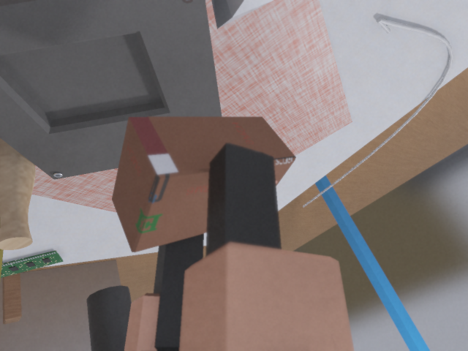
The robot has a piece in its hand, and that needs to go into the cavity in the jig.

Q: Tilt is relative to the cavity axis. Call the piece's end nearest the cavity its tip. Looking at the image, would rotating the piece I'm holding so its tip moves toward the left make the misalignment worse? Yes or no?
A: Yes
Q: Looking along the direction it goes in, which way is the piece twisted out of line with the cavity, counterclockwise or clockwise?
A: It's twisted 31.1° clockwise out of line.
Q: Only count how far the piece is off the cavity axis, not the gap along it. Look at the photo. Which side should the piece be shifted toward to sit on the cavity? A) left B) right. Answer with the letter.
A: A
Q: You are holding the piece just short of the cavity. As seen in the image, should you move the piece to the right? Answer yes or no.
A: No
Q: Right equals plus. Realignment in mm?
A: -36 mm
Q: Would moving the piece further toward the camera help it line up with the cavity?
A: No
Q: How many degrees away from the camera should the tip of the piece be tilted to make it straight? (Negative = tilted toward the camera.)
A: -10.2°
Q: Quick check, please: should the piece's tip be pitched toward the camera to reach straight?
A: Yes
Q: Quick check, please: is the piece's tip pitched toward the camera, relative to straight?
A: No
